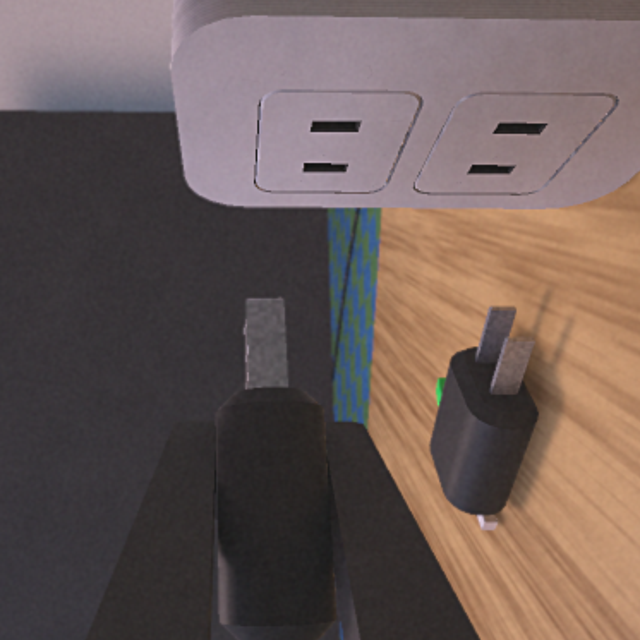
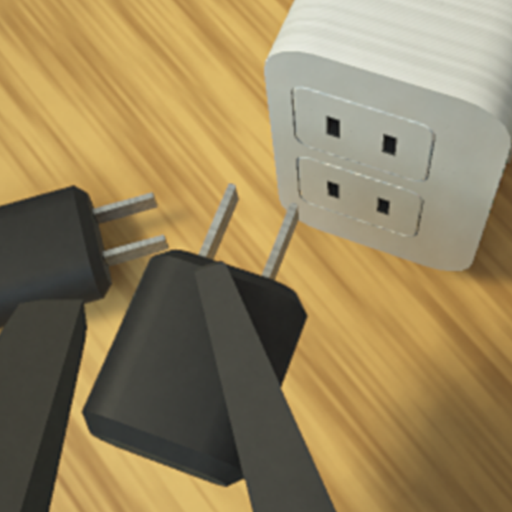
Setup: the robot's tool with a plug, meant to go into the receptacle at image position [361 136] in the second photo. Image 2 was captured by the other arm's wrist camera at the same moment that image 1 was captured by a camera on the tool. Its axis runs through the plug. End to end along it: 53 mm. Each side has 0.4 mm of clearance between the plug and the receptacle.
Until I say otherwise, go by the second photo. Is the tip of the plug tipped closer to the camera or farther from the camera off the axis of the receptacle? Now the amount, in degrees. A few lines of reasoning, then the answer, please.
If it were straight, the plug would be seen about 67° from end-on
It's seen about 69° from end-on
Its back end leans 69 - 67 = 2° farther from the camera, so its tip points closer to the camera
Answer: Closer, 2°

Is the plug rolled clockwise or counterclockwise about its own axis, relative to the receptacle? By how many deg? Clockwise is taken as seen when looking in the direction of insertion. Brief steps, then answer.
Across its tip, its midline runs from (231, 188) to (299, 210)
Matched to the receptacle, that would run from (231, 188) to (299, 210)
So it's rolled about 0°
Answer: 0°

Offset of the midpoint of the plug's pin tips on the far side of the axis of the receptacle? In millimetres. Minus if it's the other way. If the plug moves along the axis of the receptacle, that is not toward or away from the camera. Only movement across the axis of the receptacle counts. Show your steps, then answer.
The second photo: tip at (264, 199), receptacle at (361, 136)
The first photo: tip at (263, 312), receptacle at (330, 148)
Let g be the gap along the axis, d the offset away from the second photo's camera, and s the offset to the right in the second photo
s ≈ -12.9 mm
In the second photo it looks 18.4 mm out along the axis: 0.88 g + 0.47 d + 0.02 s = 18.4
In the first photo it looks -12.6 mm across the axis (right is positive): 0.94 d + 0.35 s = -12.6
Solving: g = 25.8 mm, d = -8.6 mm
Answer: -8.6

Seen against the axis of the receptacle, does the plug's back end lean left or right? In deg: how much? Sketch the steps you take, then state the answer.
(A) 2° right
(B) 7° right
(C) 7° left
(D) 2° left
Tip at (264, 199)
50 mm back along its center line: (164, 443)
If it were straight, that would be at (157, 440)
The difference has a component of 7.8 px right
At about 5.69 px/mm, that's 7.8 / 5.69 = 1.4 mm
Its back end leans asin(1.4 / 50) = 2° that way, so its tip points left
Answer: A

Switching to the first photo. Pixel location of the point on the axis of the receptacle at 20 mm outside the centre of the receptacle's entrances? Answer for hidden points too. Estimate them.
(333, 257)

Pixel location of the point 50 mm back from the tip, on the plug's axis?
(275, 614)

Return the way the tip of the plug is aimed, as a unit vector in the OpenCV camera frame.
[-0.03, -0.96, 0.27]

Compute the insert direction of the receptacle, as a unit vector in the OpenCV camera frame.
[0.00, -0.97, 0.25]

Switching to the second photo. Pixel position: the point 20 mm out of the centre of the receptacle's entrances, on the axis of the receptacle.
(328, 216)

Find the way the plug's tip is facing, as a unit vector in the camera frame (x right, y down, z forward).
[0.35, -0.87, 0.36]

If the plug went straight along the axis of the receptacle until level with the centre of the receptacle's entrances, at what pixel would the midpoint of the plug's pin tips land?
(312, 93)

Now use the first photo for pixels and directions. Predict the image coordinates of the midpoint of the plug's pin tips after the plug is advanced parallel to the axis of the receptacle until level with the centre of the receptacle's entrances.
(262, 180)

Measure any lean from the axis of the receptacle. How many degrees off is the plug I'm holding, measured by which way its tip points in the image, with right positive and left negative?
-2°

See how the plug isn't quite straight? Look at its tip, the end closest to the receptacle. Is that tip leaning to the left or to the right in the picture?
Left
